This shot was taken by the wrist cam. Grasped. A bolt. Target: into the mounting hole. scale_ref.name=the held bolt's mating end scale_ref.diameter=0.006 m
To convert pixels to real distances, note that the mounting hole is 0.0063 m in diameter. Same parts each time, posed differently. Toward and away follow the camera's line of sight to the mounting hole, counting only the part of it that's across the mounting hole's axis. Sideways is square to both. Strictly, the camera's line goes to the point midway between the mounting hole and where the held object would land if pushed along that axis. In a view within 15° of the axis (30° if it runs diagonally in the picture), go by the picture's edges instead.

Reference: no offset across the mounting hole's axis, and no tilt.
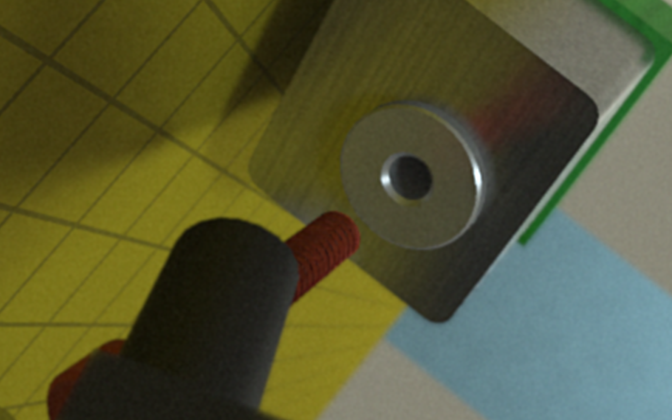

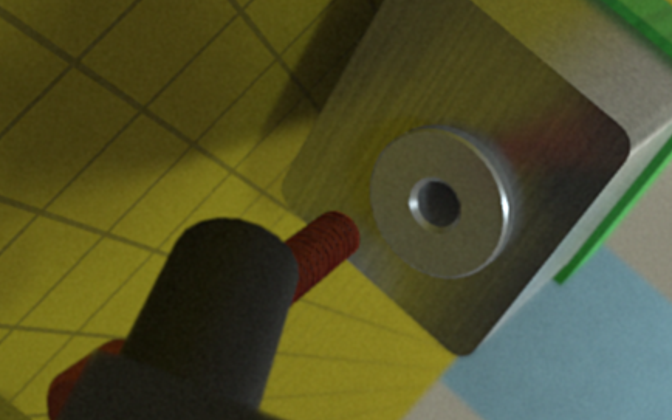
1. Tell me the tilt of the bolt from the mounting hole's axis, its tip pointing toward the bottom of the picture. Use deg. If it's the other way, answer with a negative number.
-6

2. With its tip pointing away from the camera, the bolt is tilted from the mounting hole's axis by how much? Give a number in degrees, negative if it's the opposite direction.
+2

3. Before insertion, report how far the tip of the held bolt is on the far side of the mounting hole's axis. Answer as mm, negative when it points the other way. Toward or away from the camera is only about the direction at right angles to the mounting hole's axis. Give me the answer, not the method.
+2
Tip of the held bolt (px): (338, 233)

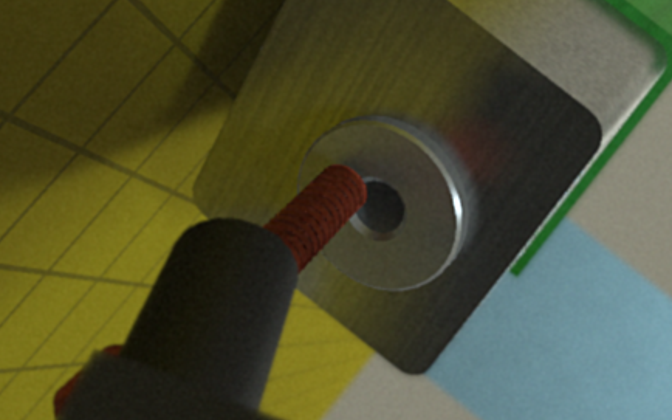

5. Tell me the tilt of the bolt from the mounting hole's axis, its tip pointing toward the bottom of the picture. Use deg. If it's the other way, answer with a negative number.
-7

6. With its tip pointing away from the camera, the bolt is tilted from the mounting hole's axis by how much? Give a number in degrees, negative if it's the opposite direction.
-8

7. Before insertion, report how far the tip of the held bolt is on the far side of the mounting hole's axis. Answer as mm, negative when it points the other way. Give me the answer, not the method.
+1
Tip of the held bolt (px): (344, 186)

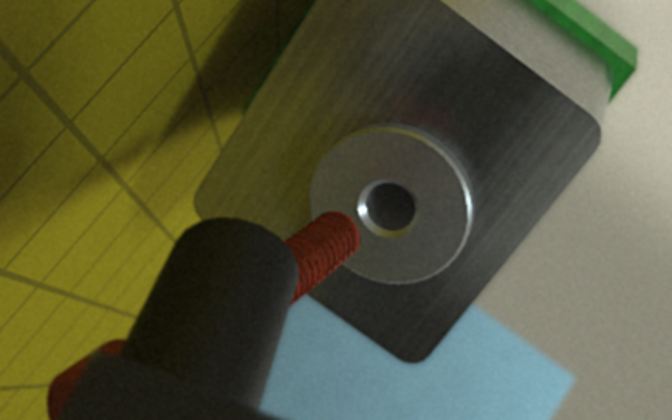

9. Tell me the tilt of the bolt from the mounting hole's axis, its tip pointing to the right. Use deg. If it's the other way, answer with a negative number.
+11

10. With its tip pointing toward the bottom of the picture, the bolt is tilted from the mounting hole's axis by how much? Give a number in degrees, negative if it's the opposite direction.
-2

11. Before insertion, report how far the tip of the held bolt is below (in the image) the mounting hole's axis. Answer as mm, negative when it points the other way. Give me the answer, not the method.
0
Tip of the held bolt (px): (338, 233)

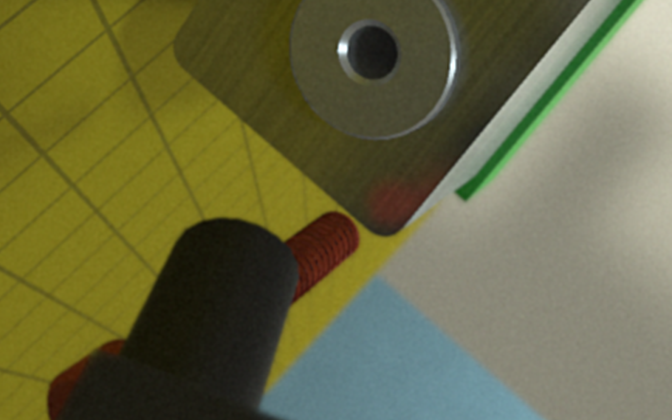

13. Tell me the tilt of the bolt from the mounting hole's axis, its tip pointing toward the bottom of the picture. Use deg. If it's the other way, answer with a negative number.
-5

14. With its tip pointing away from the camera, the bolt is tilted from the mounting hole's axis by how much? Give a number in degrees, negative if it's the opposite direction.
-10

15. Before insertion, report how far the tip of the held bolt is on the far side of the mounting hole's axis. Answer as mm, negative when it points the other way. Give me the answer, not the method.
+10
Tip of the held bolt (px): (338, 233)

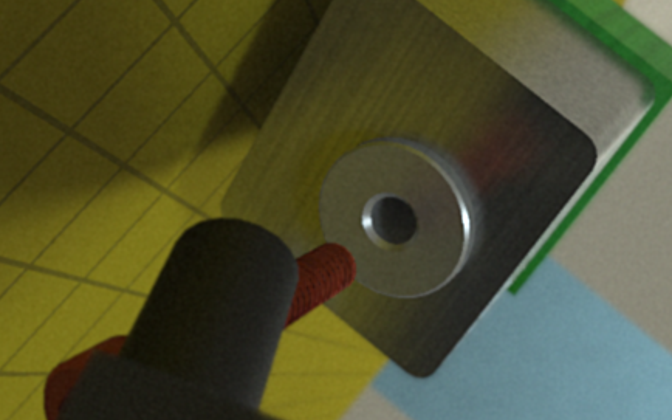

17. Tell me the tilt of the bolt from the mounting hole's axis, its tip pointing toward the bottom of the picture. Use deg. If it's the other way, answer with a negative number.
+3

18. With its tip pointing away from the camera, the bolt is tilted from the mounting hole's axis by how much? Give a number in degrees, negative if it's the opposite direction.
+3

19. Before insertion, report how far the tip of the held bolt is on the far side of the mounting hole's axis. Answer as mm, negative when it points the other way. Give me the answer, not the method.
+4
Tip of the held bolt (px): (335, 265)
